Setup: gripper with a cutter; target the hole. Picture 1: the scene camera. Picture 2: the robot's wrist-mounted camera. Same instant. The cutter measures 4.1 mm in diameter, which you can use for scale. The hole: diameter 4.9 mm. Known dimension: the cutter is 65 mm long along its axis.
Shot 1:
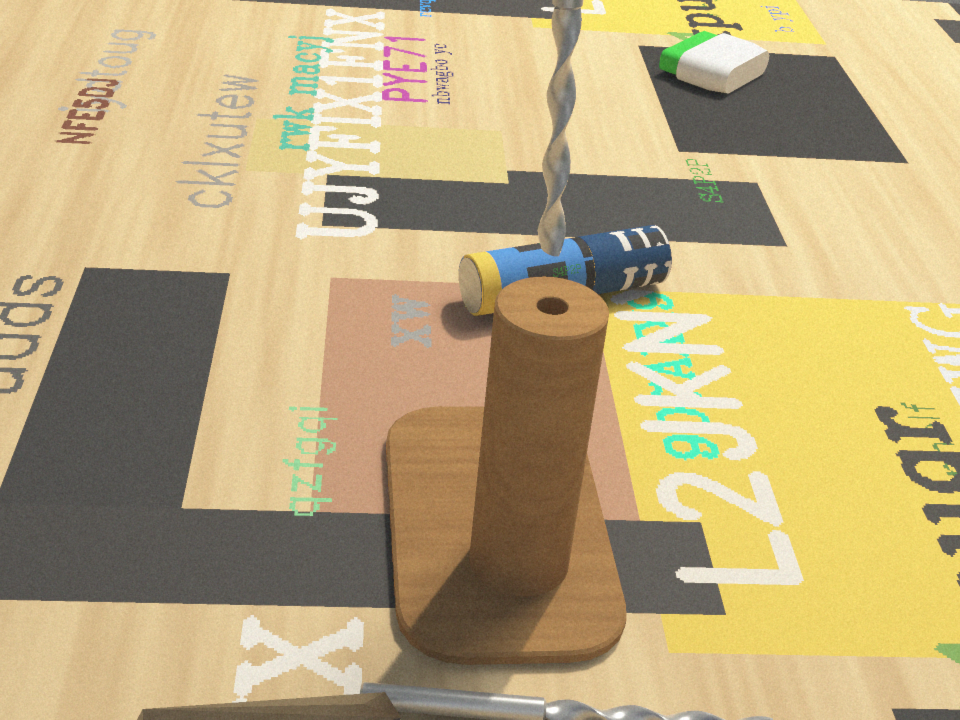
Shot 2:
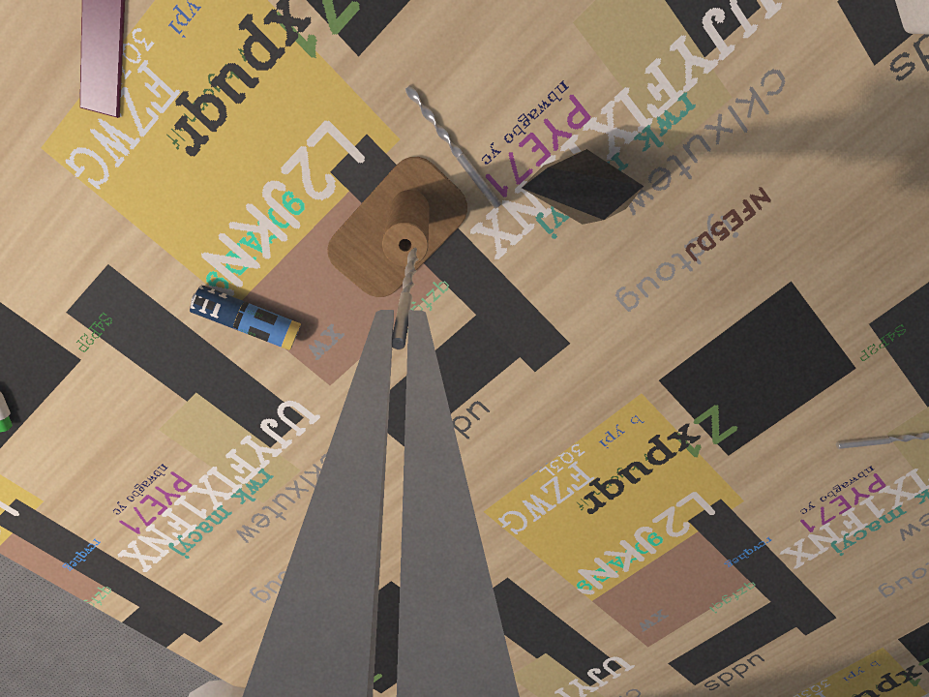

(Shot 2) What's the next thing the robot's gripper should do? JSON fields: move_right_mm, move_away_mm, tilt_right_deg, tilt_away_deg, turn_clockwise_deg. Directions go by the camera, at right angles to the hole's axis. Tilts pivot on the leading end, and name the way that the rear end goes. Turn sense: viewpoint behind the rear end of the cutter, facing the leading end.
{"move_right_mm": -3.6, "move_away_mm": 1.5, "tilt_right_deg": 2, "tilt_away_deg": -6, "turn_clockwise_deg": 0}
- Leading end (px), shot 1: [550, 251]
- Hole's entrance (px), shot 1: [552, 305]
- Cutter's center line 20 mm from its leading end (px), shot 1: [559, 121]
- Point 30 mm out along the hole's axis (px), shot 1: [575, 127]
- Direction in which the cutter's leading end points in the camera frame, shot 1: [-0.04, 0.87, 0.49]
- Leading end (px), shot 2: [414, 252]
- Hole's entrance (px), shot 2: [405, 245]
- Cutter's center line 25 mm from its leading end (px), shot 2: [408, 282]
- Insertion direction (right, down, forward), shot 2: [-0.04, -0.45, 0.89]
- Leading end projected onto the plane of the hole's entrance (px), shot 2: [414, 242]
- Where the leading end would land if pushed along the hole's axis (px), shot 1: [541, 317]
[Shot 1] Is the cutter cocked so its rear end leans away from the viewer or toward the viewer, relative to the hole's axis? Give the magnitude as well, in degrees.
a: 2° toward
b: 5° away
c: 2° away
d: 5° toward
b
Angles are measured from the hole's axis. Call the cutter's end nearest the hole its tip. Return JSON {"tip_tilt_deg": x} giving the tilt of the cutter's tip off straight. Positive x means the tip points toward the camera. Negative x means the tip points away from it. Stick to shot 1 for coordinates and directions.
{"tip_tilt_deg": 5}
